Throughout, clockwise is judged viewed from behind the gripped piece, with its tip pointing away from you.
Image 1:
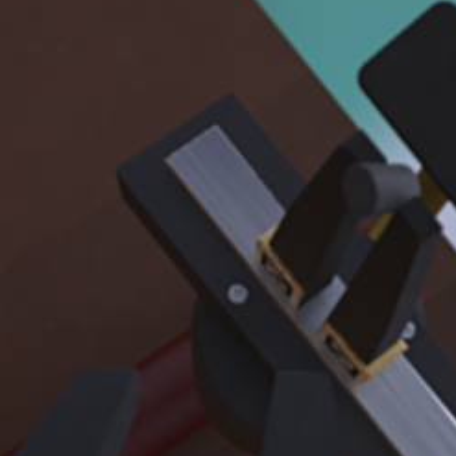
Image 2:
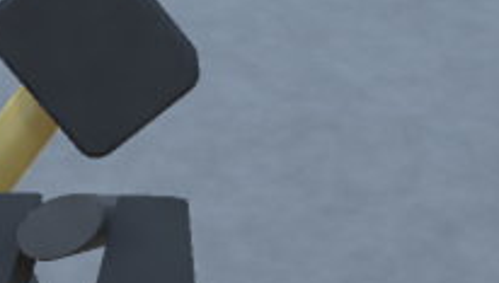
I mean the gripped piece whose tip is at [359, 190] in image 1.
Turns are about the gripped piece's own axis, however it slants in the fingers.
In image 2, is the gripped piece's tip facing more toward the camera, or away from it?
away
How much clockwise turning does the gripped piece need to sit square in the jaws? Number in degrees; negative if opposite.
+28
